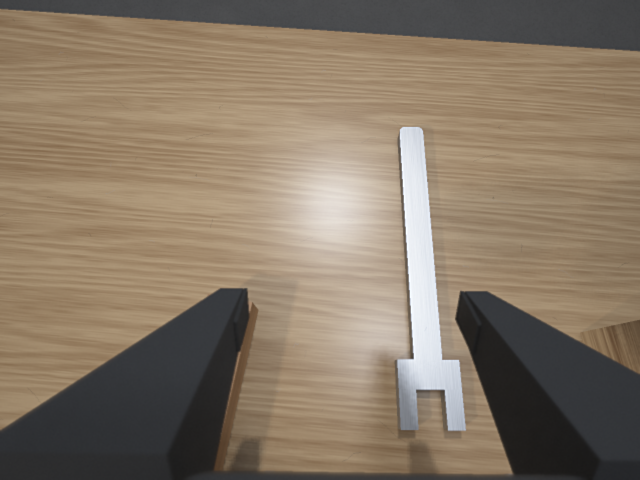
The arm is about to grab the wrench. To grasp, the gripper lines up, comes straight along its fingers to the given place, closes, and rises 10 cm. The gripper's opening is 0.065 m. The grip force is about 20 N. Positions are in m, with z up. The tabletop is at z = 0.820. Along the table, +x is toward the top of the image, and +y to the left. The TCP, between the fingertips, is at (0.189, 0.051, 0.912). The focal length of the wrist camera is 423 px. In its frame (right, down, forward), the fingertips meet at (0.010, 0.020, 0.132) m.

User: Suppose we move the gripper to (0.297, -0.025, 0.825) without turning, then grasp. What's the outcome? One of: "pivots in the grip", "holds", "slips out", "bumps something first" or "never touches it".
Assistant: bumps something first

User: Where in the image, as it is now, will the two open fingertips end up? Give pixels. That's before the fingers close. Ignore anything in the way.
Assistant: (410, 149) and (520, 150)
